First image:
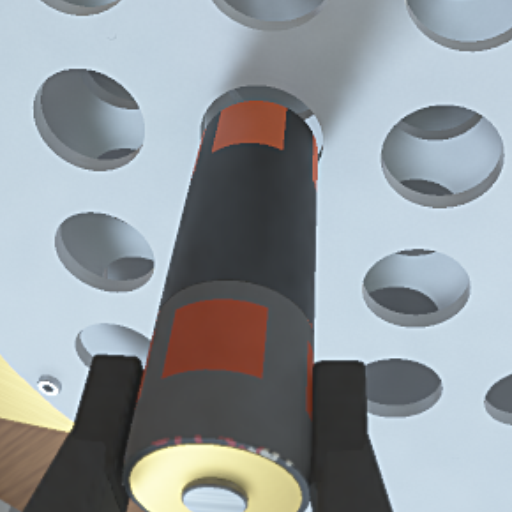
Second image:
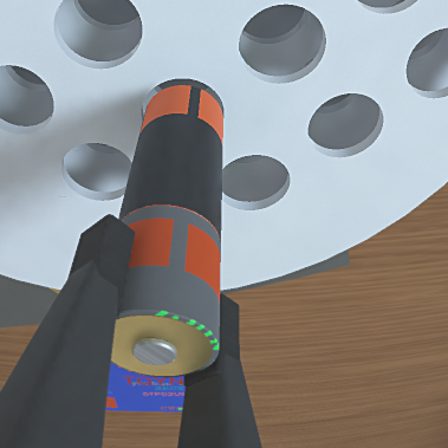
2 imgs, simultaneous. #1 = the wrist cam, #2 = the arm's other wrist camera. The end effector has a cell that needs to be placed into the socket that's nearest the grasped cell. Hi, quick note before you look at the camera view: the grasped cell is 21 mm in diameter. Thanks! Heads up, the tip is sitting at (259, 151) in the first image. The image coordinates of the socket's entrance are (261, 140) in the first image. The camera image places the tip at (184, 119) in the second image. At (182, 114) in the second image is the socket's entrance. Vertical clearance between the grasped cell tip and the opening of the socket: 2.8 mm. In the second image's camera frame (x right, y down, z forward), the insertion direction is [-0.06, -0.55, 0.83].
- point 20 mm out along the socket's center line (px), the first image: (243, 207)
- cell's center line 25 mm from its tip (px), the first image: (246, 239)
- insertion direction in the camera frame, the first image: [0.08, -0.54, 0.84]
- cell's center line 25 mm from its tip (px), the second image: (175, 178)
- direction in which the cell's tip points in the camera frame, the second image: [0.01, -0.52, 0.85]
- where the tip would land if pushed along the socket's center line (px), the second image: (184, 113)
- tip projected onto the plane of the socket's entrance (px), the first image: (261, 142)
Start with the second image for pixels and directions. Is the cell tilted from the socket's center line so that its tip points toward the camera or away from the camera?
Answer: away
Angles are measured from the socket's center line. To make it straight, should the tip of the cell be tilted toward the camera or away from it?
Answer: The tip should be tilted 2.0° toward the camera.
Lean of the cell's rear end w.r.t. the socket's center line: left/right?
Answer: left
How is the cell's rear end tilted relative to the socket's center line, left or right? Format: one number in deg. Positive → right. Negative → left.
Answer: -3.8
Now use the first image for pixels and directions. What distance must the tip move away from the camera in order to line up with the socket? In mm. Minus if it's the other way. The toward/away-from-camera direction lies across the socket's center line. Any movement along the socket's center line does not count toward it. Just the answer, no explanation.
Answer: -1
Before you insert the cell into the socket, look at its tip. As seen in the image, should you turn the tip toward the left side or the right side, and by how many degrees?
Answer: The right side, 3.7 degrees
